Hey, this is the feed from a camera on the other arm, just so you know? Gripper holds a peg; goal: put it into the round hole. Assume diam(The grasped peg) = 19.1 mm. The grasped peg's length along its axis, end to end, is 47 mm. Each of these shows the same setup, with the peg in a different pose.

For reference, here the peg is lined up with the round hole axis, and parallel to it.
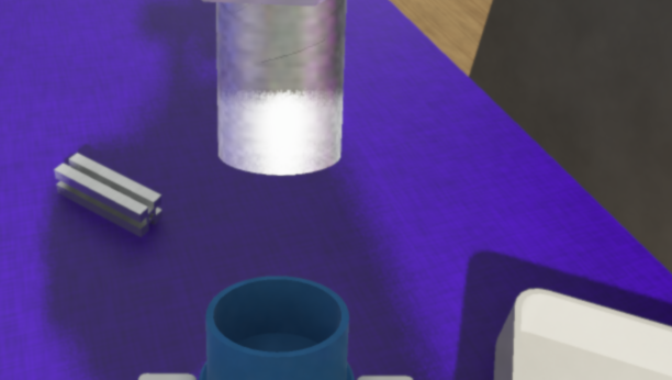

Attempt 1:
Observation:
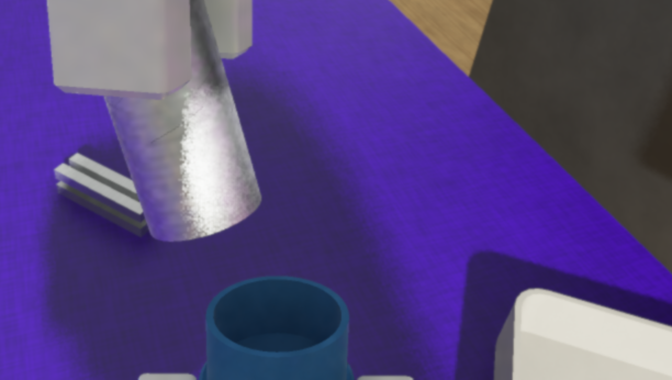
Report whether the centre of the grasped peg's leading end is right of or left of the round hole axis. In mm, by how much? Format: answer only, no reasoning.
12 mm left
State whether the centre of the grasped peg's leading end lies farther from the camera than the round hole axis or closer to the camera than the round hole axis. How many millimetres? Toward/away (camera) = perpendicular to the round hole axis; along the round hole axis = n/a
4 mm farther
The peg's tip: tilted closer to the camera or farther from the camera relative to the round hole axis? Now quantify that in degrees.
3° closer

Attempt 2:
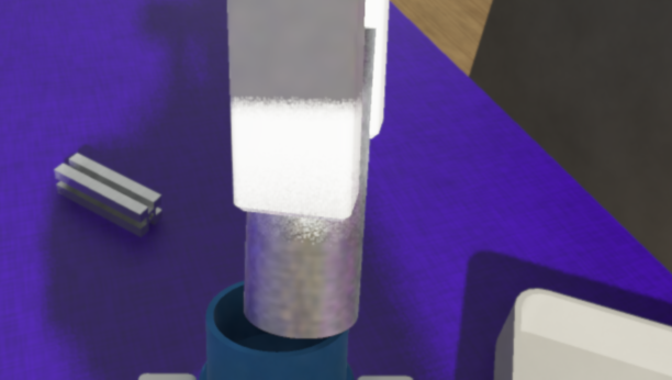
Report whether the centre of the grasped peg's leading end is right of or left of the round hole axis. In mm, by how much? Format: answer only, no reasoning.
4 mm right
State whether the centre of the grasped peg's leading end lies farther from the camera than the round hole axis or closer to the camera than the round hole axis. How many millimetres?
1 mm closer
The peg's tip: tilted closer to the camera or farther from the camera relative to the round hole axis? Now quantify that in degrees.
6° closer

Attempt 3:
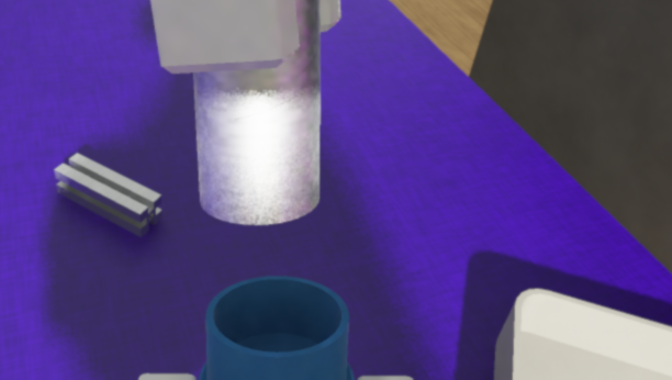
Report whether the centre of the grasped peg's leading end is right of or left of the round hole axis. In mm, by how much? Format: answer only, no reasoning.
3 mm left
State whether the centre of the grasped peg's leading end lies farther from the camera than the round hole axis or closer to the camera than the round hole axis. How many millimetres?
1 mm farther
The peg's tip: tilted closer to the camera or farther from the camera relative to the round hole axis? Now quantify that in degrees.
1° farther

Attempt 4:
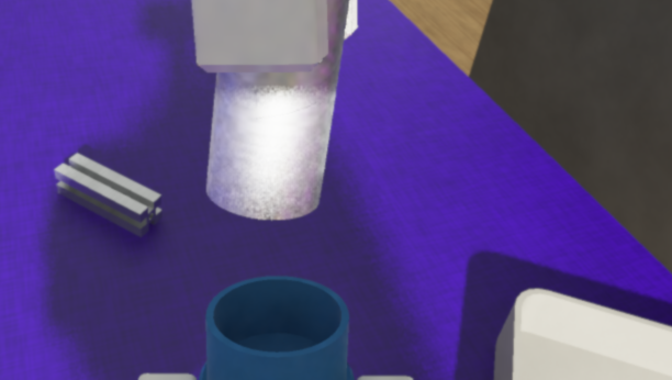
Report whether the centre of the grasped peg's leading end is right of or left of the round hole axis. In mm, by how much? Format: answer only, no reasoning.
3 mm left
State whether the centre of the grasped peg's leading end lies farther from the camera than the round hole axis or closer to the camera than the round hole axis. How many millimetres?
5 mm farther
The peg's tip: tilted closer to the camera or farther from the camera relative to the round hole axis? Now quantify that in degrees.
3° farther

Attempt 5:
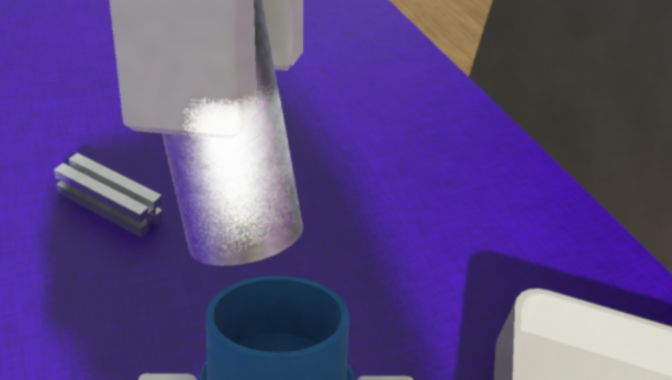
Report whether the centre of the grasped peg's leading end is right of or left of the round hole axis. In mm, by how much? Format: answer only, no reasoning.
5 mm left
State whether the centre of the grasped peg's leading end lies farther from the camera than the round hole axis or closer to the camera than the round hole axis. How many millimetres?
2 mm farther
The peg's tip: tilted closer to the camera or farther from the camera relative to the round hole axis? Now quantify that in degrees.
1° closer

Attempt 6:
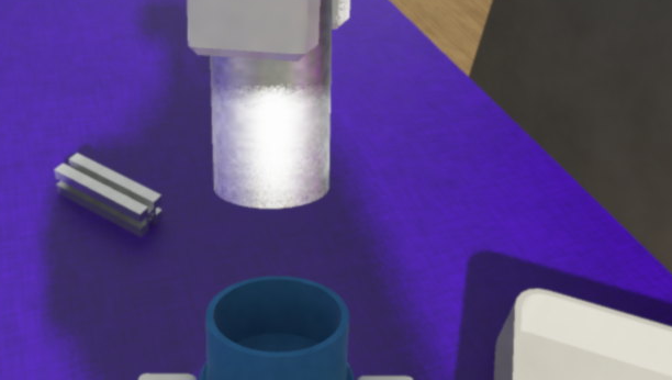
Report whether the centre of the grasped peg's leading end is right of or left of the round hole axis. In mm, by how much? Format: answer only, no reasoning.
1 mm left
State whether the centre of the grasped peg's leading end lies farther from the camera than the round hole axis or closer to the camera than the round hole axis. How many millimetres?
5 mm farther
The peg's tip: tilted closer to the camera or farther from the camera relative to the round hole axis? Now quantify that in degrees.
1° closer

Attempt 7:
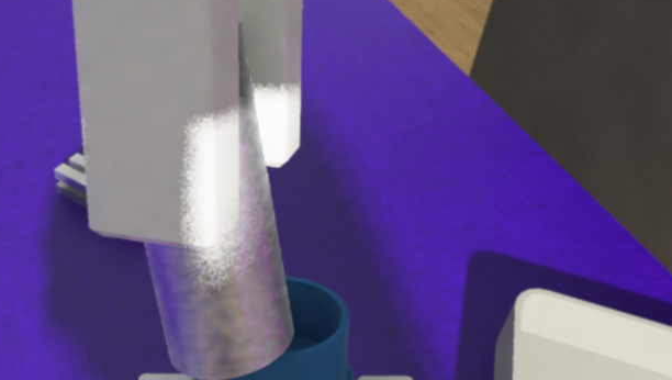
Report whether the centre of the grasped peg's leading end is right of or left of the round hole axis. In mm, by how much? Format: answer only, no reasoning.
7 mm left
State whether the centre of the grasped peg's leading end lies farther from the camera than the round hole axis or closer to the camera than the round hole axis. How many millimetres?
10 mm closer
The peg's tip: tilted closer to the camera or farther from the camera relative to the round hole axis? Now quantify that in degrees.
2° closer
